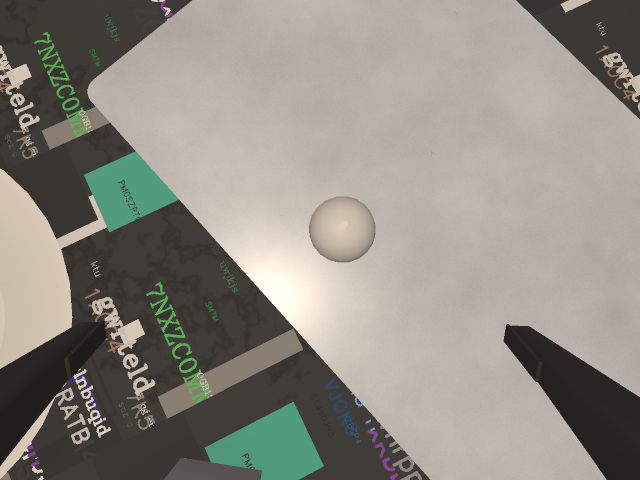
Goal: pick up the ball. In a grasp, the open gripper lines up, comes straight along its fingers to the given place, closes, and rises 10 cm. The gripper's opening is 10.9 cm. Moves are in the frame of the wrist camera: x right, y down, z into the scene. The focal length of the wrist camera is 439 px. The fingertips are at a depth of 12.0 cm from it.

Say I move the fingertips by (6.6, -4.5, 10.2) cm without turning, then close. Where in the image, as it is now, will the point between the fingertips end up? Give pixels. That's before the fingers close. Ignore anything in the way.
(443, 199)

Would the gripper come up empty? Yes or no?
Yes
